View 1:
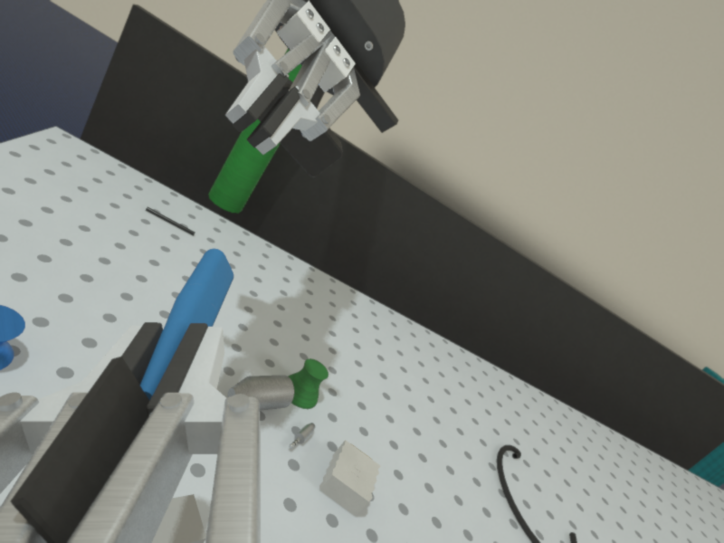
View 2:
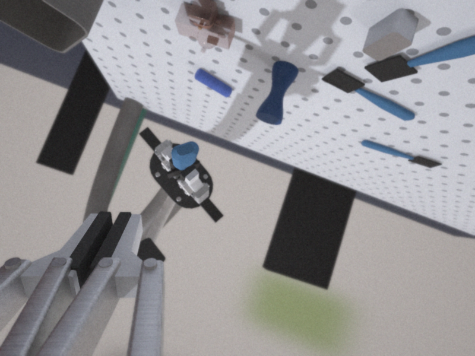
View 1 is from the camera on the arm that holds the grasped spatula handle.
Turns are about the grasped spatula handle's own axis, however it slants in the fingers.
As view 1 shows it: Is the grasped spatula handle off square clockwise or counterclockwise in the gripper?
Counterclockwise
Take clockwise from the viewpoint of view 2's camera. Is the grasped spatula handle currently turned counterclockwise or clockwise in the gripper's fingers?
Clockwise
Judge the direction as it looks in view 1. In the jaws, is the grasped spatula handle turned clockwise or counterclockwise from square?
Counterclockwise
